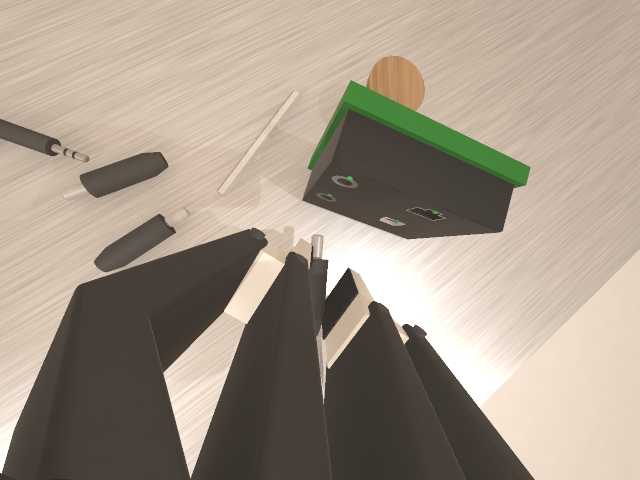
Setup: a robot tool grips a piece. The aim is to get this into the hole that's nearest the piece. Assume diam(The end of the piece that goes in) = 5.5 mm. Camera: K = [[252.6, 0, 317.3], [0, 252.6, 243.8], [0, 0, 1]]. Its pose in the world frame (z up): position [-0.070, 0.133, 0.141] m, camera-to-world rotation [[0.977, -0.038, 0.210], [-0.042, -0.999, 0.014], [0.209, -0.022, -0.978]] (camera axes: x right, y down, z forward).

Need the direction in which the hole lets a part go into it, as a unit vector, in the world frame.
[0.35, 0.94, 0.00]

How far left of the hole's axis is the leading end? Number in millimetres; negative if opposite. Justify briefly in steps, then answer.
Leading end at [317, 234], hole at [326, 197]
Gap along the axis ≈ 18.2 mm
Pushed straight in, it lands at [329, 198]
Its miss has a component of 3.3 px right
Scale that way ≈ 2.14 px/mm
Offset = 3.3 / 2.14 = 1.5 mm
Answer: -1.5

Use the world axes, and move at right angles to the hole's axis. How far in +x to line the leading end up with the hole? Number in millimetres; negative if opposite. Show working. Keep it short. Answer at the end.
Move right ≈ -1.5 mm, along [0.92, -0.34, 0.18]
Move away from the camera ≈ 0.7 mm, along [0.16, -0.06, -0.98]
x: -1.5 × 0.92 + 0.7 × 0.16 = -1.3 mm
Answer: -1.3

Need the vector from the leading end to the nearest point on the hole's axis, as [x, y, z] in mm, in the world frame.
[-1.3, 0.5, -1.0]

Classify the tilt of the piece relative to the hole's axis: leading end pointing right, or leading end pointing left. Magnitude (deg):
13° left

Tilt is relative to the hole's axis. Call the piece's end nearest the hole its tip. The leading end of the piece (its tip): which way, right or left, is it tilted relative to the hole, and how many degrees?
Left, 13°

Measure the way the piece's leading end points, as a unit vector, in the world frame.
[0.13, 0.99, -0.01]

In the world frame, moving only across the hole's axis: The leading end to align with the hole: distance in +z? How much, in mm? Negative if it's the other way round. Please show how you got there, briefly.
Move right ≈ -1.5 mm, along [0.92, -0.34, 0.18]
Move away from the camera ≈ 0.7 mm, along [0.16, -0.06, -0.98]
z: -1.5 × 0.18 + 0.7 × -0.98 = -1.0 mm
Answer: -1.0

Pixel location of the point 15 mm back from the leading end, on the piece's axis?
[315, 267]

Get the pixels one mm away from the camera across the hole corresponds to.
0.6

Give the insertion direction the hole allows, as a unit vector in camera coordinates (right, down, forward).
[0.30, -0.95, 0.09]

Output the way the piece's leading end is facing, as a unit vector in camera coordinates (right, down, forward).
[0.08, -1.00, 0.05]

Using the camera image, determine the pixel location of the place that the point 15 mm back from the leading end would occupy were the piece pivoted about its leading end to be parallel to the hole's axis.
[307, 266]

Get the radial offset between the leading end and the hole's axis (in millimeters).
1.7

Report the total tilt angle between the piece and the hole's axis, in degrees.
13
